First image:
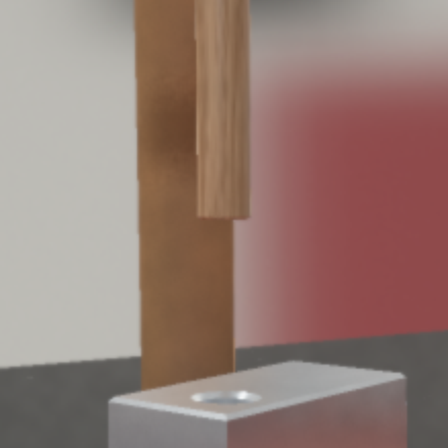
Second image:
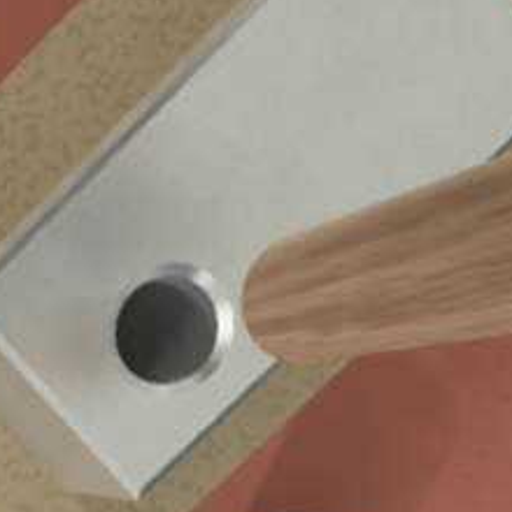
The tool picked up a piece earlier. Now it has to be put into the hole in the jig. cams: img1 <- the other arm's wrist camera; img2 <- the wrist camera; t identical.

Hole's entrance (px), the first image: (226, 397)
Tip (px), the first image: (224, 219)
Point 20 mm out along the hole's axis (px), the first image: (225, 313)
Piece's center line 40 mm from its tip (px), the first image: (223, 47)
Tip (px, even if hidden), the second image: (300, 298)
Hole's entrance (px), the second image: (169, 329)
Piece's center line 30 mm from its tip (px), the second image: (454, 259)
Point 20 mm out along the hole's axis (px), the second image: (223, 315)
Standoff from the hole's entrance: 42 mm
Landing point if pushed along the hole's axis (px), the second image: (169, 331)
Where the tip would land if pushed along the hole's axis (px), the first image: (226, 397)
